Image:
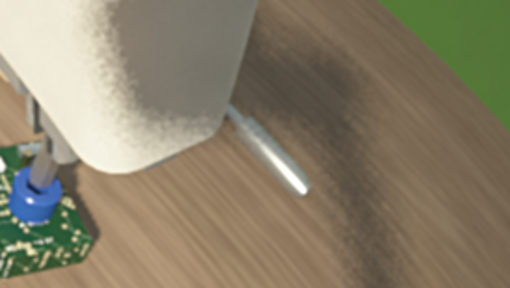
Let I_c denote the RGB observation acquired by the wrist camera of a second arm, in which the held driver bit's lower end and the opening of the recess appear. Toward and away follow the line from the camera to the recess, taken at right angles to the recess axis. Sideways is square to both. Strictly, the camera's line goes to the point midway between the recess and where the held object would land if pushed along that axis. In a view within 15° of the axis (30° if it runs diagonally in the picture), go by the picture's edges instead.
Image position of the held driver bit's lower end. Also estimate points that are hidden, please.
(39, 180)
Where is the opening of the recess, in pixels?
(38, 185)
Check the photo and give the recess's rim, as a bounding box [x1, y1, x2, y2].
[27, 176, 49, 194]
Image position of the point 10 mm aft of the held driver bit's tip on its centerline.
(47, 161)
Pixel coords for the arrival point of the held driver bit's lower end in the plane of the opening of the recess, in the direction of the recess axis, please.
(38, 182)
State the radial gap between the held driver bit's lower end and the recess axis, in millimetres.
1 mm
